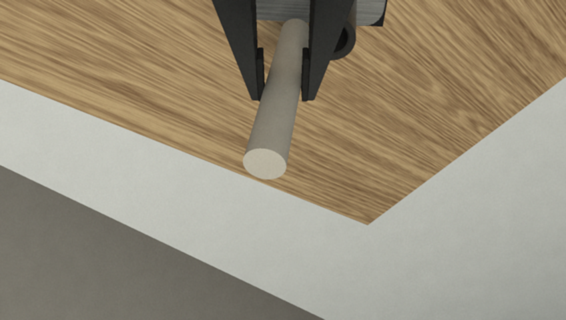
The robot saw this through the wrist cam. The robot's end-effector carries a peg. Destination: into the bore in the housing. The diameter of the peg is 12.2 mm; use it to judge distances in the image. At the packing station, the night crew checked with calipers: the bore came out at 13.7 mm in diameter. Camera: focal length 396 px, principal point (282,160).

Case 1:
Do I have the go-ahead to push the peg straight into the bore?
Not yet. Move the peg 14.8 mm to the right and 0.9 mm away from the viewer. Then push it straight in.

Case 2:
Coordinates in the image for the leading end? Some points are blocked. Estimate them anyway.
(295,32)

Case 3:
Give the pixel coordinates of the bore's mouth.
(331,38)

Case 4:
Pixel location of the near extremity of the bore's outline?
(334,23)

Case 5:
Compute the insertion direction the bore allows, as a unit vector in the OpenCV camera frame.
[0.14, -0.71, 0.69]

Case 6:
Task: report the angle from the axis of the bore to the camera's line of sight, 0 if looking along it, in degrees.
28 degrees

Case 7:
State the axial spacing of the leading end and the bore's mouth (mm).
1.6 mm

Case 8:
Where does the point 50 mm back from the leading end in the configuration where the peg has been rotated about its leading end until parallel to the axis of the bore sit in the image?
(277,107)

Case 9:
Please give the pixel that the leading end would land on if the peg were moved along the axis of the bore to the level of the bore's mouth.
(296,30)
